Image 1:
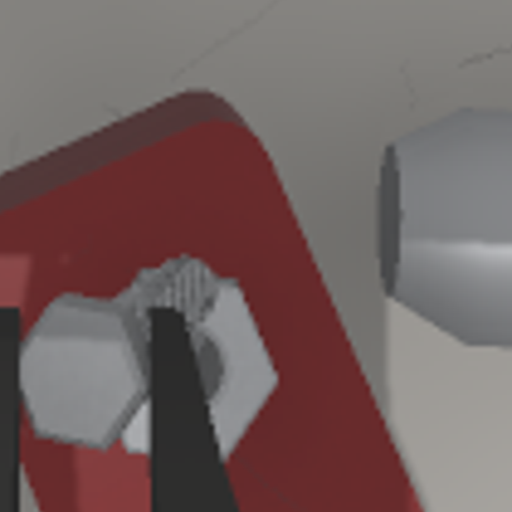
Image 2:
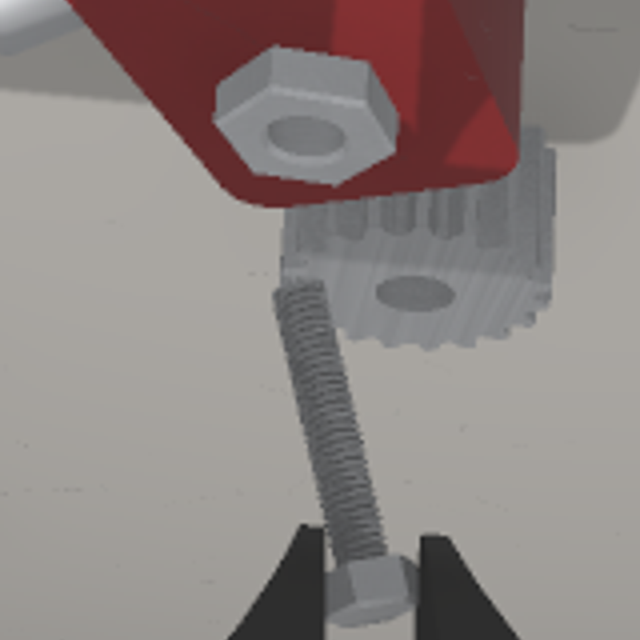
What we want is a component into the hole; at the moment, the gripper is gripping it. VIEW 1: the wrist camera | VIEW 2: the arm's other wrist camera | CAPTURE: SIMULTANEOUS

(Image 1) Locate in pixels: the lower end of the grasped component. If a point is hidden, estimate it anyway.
[186, 289]
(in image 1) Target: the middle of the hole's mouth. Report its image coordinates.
[183, 370]
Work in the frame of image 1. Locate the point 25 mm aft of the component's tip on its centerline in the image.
[97, 360]
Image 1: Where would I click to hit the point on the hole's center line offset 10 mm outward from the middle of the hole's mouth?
[190, 401]
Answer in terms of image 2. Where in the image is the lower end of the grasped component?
[297, 290]
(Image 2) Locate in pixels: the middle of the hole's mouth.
[305, 141]
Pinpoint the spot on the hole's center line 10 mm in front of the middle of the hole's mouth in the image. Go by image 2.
[298, 251]
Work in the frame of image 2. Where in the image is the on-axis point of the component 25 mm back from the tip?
[362, 559]
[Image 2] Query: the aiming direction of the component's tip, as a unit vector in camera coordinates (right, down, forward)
[-0.23, -0.96, 0.16]
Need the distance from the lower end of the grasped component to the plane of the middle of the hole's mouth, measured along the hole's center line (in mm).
9.6 mm
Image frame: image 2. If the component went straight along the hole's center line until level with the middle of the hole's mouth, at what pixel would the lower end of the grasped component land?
[304, 189]
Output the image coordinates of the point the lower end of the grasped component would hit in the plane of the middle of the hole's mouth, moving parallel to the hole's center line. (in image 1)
[180, 266]
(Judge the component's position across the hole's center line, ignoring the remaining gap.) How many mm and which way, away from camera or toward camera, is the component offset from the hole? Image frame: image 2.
7.8 mm away from the camera.
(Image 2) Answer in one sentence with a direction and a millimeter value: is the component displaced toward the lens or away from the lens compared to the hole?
It is displaced 7.8 mm away from the lens.
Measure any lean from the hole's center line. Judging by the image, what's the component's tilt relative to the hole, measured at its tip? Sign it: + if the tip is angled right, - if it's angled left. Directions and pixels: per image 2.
-16.2°
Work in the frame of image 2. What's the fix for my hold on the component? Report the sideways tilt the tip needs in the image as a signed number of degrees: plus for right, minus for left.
16.2°
